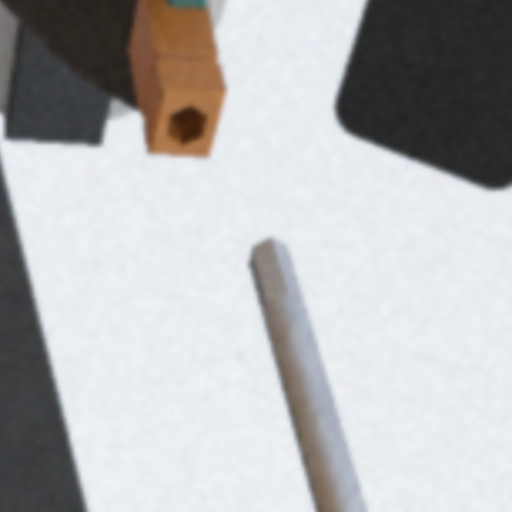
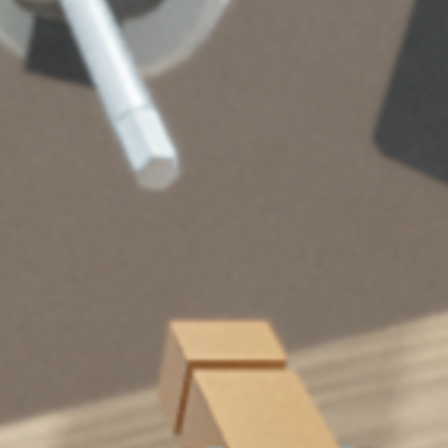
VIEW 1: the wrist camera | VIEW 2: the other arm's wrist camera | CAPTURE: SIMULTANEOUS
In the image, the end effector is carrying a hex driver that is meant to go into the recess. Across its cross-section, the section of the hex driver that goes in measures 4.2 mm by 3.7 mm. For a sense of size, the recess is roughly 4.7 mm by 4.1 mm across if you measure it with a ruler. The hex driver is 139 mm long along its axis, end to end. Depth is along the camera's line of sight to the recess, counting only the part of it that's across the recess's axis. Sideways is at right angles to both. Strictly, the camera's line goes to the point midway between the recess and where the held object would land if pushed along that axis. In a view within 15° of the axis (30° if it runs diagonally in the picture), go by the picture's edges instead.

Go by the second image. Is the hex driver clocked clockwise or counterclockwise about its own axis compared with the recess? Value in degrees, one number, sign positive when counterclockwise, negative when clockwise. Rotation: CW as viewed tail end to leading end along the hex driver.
5.4
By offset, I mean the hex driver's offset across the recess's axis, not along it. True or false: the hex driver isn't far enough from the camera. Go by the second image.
True
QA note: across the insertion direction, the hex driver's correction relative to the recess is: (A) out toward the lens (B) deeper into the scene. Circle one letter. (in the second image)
B
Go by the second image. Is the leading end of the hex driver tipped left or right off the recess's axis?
Left
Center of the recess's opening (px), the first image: (186, 125)
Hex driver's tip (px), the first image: (267, 253)
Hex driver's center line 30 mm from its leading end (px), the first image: (322, 444)
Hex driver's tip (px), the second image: (158, 172)
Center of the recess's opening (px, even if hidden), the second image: (209, 357)
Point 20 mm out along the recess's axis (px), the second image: (152, 242)
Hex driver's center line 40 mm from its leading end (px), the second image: (87, 12)
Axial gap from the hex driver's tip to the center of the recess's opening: 23.2 mm
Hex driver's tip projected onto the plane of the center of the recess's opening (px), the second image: (227, 298)
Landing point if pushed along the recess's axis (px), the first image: (238, 124)
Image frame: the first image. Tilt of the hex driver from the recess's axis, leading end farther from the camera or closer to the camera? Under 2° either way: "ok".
ok
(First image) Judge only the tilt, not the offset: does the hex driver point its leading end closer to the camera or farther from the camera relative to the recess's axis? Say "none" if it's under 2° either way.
none
